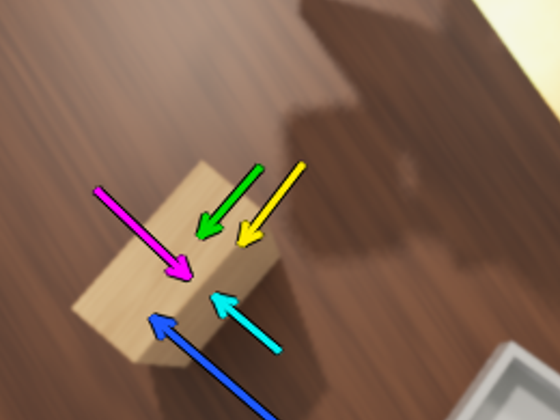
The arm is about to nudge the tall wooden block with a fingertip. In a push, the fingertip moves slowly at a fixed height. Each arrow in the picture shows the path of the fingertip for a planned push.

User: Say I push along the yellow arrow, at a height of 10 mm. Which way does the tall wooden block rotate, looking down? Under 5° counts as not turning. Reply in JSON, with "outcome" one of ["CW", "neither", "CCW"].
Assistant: {"outcome": "neither"}
